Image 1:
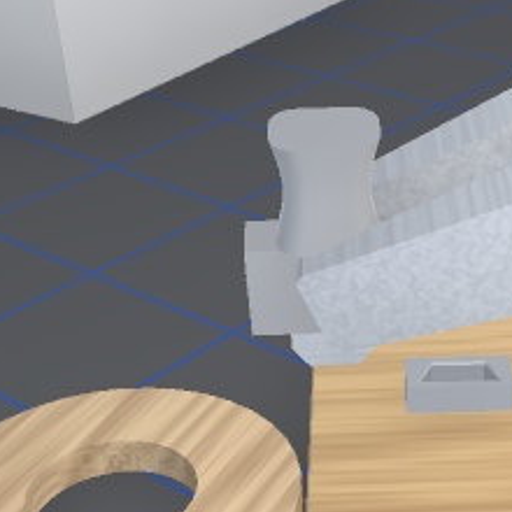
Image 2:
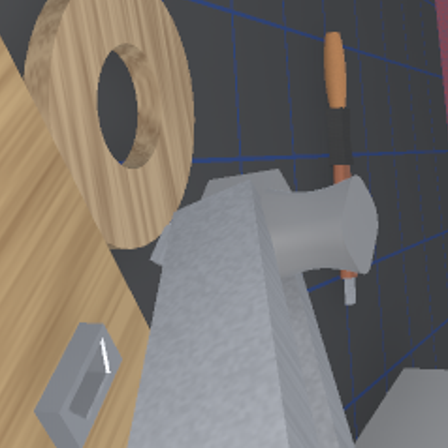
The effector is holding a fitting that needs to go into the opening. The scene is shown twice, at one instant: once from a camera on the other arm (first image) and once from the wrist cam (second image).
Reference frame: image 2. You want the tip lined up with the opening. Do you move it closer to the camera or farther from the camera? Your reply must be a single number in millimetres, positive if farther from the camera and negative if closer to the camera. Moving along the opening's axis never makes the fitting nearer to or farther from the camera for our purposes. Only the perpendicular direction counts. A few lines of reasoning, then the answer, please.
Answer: Image 2: tip at (160, 248), opening at (92, 384)
Image 1: tip at (334, 359), opening at (459, 371)
Let g be the gap along the axis, d the offset away from image 2's camera, and s the offset downward in image 2
s ≈ -19.5 mm
In image 2 it looks 8.3 mm out along the axis: 0.84 g + 0.54 d + 0.04 s = 8.3
In image 1 it looks -16.5 mm across the axis (right is positive): -0.71 d + 0.7 s = -16.5
Solving: g = 8.2 mm, d = 4.0 mm
Final answer: -4.0
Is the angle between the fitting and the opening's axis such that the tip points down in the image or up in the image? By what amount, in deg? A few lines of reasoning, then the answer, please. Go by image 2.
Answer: Tip at (160, 248)
30 mm back along its center line: (338, 226)
If it were straight, that would be at (348, 245)
The difference has a component of 17.6 px up in the image
At about 7.36 px/mm, that's 17.6 / 7.36 = 2.4 mm
Its back end leans asin(2.4 / 30) = 5° that way, so its tip points down in the image
Final answer: 5 deg down
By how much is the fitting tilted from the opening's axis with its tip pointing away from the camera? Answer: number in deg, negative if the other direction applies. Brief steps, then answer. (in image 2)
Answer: If it were straight, the fitting would be seen about 61° from end-on
It's seen about 55° from end-on
Its back end leans 61 - 55 = 6° closer to the camera, so its tip points farther from the camera
Final answer: 6
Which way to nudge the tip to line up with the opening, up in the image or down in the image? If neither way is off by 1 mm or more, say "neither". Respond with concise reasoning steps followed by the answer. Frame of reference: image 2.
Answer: Tip at (160, 248), opening at (92, 384)
Gap along the axis ≈ 8.4 mm
Pushed straight in, it lands at (114, 249)
Its miss has a component of 135.1 px up in the image
Scale that way ≈ 6.94 px/mm
Offset = 135.1 / 6.94 = 19.5 mm
Final answer: Down
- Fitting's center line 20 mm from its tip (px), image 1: (328, 229)
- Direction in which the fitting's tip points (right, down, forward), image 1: [0.01, 0.72, 0.69]
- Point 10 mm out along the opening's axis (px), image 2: (152, 387)
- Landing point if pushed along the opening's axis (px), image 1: (337, 412)
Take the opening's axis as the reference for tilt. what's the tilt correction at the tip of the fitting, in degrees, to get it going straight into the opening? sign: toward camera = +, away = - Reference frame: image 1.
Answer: +8°
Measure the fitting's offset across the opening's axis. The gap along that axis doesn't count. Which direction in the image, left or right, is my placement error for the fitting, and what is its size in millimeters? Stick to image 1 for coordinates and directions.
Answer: Left, 17.1 mm
